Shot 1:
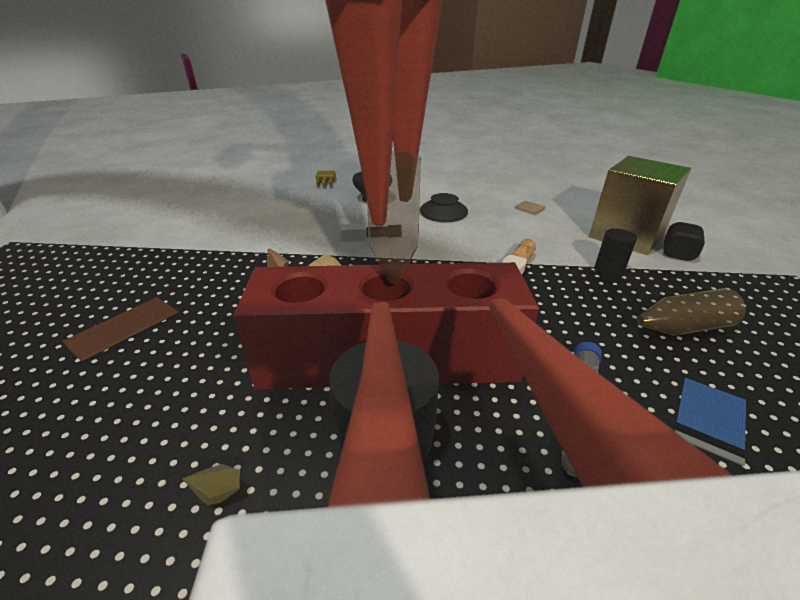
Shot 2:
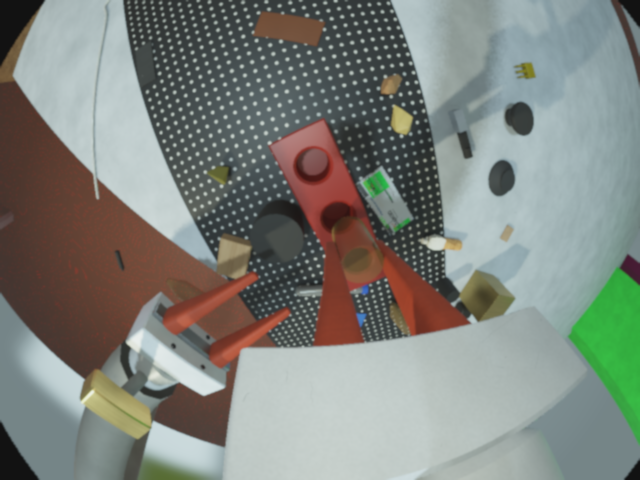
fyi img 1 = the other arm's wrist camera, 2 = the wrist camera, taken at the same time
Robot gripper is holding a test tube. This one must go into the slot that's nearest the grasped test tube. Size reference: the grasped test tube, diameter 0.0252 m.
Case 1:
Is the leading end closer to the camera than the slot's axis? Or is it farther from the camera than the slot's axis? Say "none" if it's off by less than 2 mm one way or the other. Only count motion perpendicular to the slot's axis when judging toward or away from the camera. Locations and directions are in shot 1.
farther

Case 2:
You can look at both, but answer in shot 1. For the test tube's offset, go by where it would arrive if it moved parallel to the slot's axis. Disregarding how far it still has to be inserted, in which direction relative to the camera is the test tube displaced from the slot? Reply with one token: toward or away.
away

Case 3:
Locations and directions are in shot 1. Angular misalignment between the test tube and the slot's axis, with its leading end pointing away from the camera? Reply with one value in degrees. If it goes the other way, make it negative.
-1
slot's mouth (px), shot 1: [386, 284]
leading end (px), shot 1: [394, 281]
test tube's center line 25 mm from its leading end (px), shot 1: [393, 239]
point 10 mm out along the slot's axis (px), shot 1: [386, 268]
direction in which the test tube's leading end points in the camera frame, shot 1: [0.00, 0.81, 0.59]
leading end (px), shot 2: [344, 220]
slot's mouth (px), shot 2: [338, 217]
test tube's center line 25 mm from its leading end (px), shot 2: [349, 234]
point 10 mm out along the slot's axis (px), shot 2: [340, 222]
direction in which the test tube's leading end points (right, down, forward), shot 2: [-0.11, -0.46, 0.88]
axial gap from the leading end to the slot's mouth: 0.2 mm
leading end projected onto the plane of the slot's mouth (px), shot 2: [344, 220]
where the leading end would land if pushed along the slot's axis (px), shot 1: [394, 281]
